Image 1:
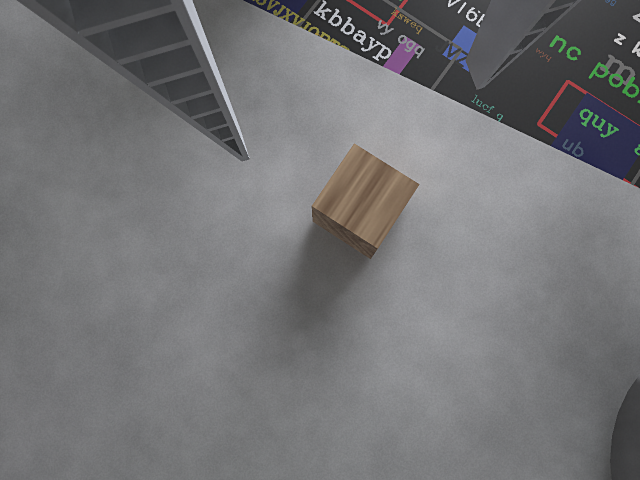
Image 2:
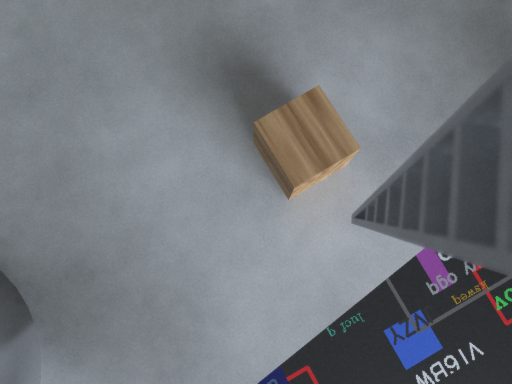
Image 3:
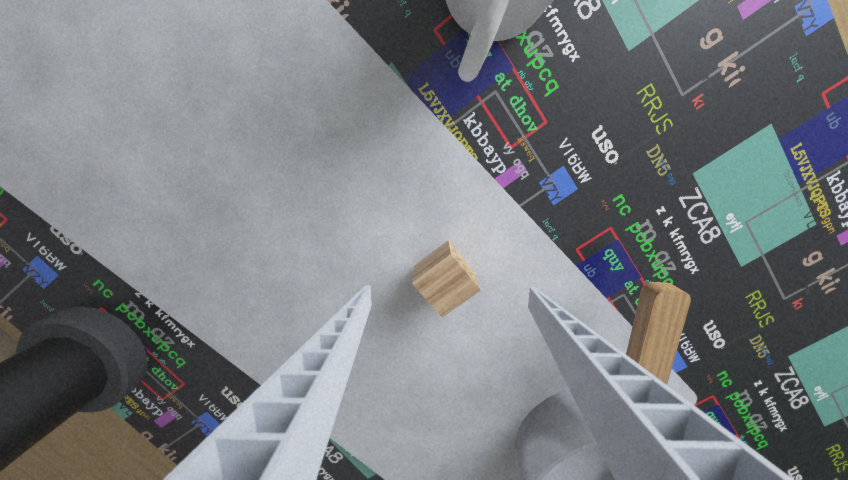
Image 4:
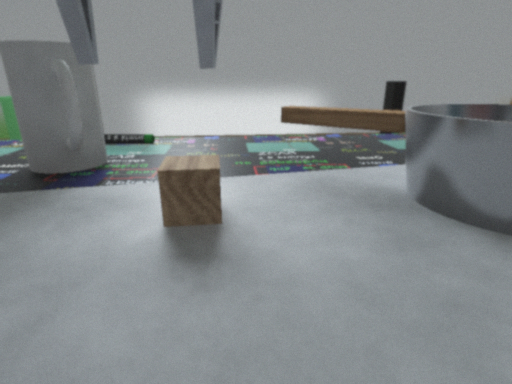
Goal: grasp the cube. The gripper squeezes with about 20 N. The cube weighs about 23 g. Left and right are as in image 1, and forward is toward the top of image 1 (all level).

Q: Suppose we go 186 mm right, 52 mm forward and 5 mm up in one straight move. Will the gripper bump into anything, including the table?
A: No
